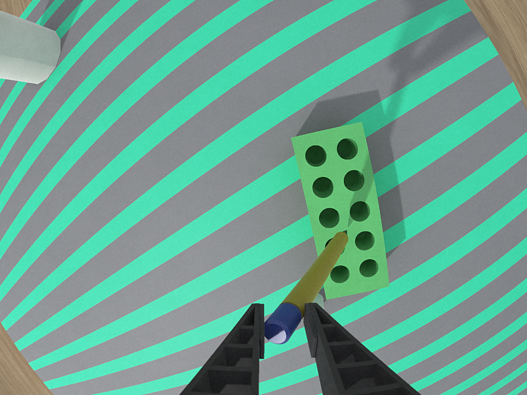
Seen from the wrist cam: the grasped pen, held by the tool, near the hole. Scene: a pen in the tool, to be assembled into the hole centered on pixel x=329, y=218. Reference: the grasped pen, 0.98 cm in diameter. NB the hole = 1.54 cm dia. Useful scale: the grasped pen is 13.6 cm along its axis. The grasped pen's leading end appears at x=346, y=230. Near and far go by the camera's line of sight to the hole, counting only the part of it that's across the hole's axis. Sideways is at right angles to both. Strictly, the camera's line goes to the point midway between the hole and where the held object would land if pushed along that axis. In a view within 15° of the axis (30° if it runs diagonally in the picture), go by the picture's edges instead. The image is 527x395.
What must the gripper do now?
Tilt the pen's rear end 14° right and 7° away from the camera, pivoting on its leading end. Move the pen 9.0 mm left and 12.3 mm towards the camera. Then push it straight in.

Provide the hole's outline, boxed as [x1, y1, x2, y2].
[319, 207, 339, 228]

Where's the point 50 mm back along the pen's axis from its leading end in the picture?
x=332, y=252

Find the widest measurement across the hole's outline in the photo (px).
21 px

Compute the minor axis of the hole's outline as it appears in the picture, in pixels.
20 px

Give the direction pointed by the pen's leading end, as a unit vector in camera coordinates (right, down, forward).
[0.42, -0.14, 0.90]

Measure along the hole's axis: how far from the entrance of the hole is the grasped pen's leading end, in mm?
Unclear from nearly end-on: about 0 to 13 mm. A side view would help.

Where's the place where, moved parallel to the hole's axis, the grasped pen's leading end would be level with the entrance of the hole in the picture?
x=345, y=229

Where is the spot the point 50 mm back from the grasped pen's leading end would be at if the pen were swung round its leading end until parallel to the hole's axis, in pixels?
x=355, y=255
